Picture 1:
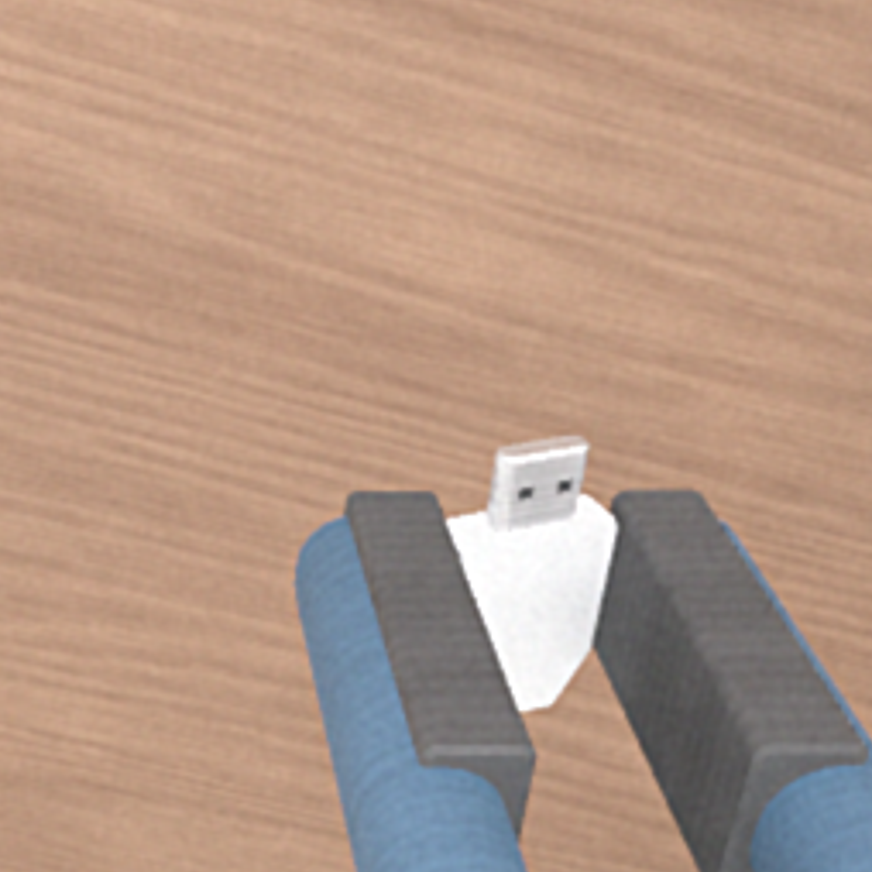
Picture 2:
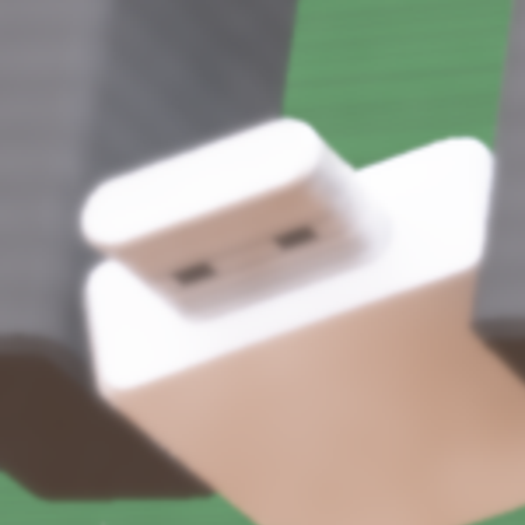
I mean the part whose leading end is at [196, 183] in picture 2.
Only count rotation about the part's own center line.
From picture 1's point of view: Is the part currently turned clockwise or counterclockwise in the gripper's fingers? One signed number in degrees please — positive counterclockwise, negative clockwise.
18

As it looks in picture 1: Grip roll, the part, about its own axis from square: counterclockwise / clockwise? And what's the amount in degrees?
Counterclockwise, 18°

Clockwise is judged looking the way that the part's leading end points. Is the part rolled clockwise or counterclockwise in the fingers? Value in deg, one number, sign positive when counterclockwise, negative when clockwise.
-18

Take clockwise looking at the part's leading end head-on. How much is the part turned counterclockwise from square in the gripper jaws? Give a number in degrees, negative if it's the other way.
18

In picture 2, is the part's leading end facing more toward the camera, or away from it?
Toward
